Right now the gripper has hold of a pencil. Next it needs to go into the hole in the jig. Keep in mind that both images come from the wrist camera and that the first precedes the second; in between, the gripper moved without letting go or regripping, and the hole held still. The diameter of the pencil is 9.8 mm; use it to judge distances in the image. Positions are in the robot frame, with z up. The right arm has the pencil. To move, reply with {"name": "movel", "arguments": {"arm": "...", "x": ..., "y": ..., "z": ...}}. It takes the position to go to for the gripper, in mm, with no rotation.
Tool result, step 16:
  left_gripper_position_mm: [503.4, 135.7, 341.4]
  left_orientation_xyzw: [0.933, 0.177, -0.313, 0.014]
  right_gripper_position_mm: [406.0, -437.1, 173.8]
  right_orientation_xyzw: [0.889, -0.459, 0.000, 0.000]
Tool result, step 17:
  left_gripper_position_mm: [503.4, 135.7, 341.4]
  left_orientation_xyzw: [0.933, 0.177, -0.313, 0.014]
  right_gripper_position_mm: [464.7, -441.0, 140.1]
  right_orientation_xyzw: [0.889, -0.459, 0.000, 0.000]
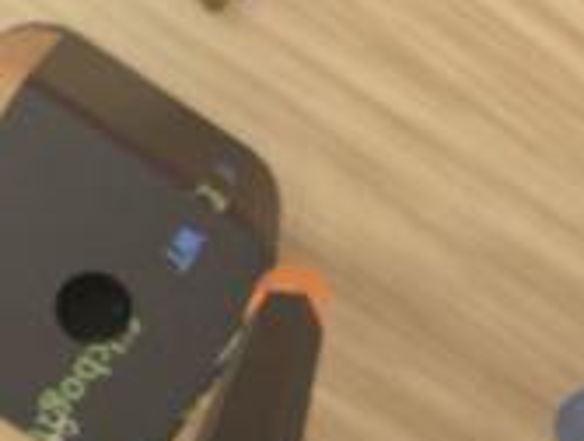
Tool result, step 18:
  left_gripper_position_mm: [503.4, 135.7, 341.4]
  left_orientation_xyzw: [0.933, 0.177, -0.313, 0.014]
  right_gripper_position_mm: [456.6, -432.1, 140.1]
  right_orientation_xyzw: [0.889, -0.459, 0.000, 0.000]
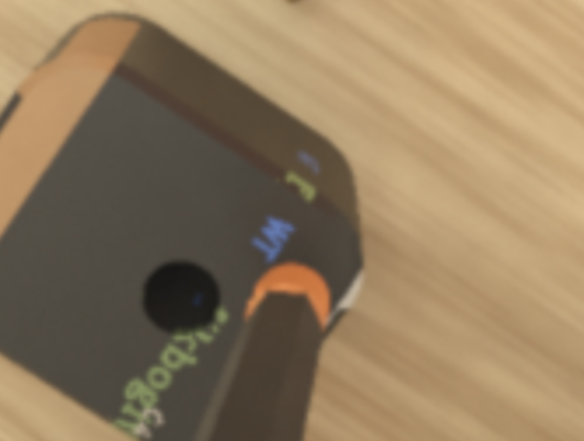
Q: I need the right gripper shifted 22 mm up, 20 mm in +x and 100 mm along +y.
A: {"name": "movel", "arguments": {"arm": "right", "x": 476.6, "y": -332.1, "z": 162.1}}
